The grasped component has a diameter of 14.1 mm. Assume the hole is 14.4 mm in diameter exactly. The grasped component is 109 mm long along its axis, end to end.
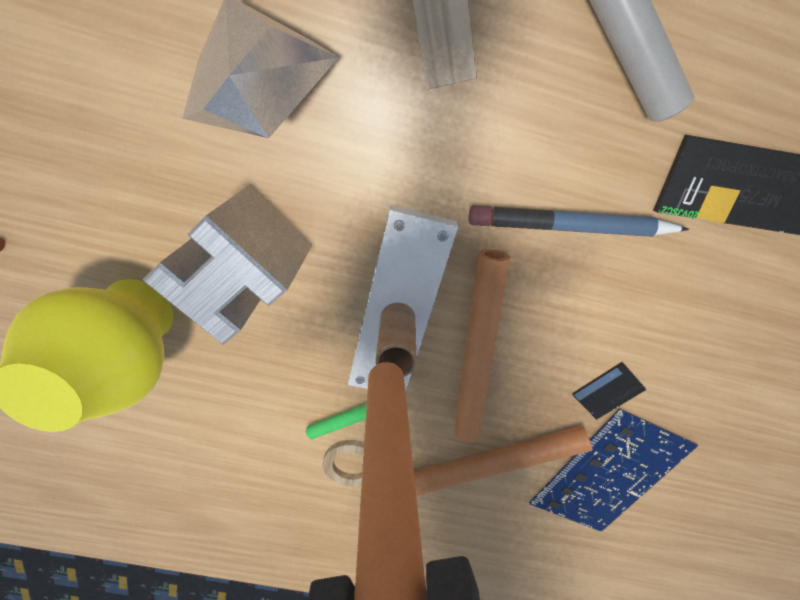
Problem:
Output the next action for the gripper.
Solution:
Tilt the grasped component's tail end 3 degrees to the left and 10 degrees away from the viewer, pivoting on its tip. Move the grasped component 3.6 mm to the right and 1.1 mm toward the viewer. Then push it straight in.
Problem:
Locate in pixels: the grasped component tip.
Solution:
(386, 378)
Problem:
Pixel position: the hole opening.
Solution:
(396, 362)
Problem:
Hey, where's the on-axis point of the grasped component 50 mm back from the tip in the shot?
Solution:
(387, 462)
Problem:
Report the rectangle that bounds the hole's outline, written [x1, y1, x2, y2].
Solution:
[378, 347, 413, 376]
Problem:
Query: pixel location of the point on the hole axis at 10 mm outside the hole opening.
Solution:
(395, 377)
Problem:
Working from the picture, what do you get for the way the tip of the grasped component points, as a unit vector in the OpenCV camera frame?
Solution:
[-0.05, -0.29, 0.96]
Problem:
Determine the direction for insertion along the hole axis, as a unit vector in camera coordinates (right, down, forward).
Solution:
[0.01, -0.45, 0.89]
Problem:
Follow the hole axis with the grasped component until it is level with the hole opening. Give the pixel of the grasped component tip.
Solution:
(387, 363)
